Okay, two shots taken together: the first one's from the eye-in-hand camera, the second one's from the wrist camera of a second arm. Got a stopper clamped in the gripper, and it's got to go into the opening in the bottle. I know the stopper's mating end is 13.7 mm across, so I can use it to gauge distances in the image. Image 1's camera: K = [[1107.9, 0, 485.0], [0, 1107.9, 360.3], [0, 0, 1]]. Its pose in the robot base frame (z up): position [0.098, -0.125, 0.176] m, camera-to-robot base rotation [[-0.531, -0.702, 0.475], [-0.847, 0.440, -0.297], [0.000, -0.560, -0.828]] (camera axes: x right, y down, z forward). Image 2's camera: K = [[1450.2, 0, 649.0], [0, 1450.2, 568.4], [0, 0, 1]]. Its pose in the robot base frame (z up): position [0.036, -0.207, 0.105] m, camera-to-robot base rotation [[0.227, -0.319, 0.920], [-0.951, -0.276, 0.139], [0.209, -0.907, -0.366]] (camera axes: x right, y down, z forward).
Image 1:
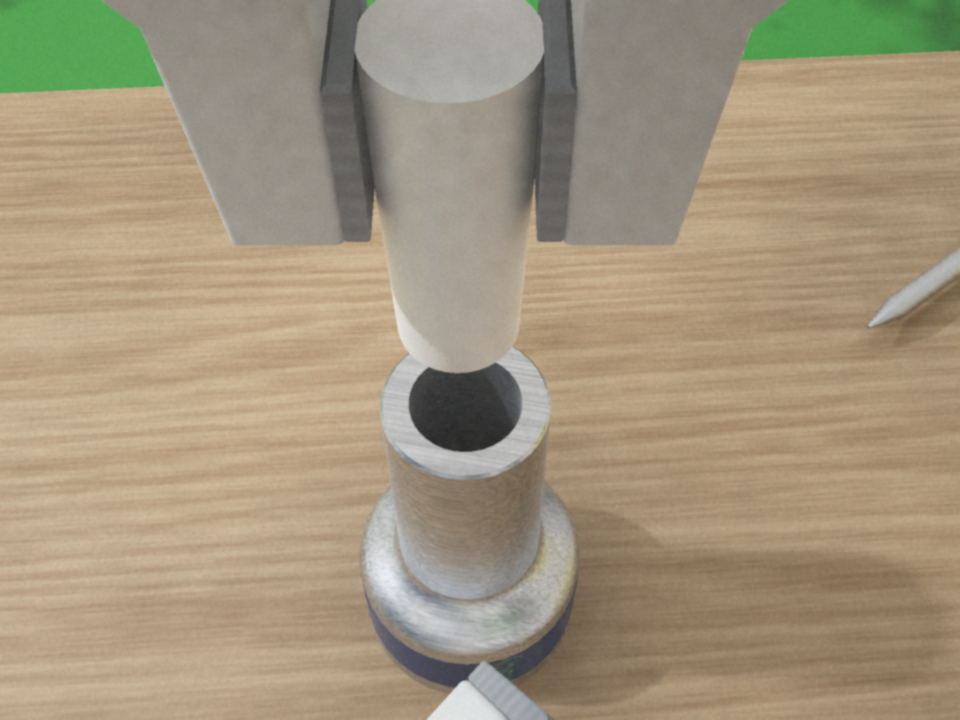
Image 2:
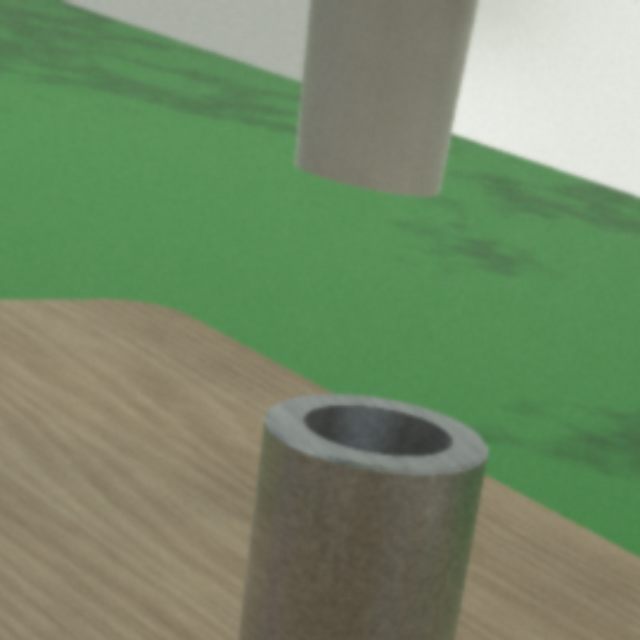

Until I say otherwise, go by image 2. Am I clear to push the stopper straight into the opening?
Not yet. Shift the stopper 4.1 mm to the right and 2.7 mm further from the camera. Then push it straight in.
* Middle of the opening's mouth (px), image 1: (465, 402)
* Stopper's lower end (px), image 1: (458, 322)
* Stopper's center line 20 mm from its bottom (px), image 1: (454, 185)
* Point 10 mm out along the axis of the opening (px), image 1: (464, 356)
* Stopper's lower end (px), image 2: (367, 177)
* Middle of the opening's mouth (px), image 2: (379, 429)
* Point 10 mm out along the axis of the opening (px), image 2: (394, 327)
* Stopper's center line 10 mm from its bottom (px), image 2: (385, 57)
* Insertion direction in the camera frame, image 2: [-0.21, 0.91, 0.37]
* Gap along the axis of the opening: 23.2 mm
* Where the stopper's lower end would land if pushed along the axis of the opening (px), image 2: (332, 431)
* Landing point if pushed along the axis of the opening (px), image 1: (462, 437)
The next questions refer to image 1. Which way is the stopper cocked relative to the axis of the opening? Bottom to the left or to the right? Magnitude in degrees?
0°
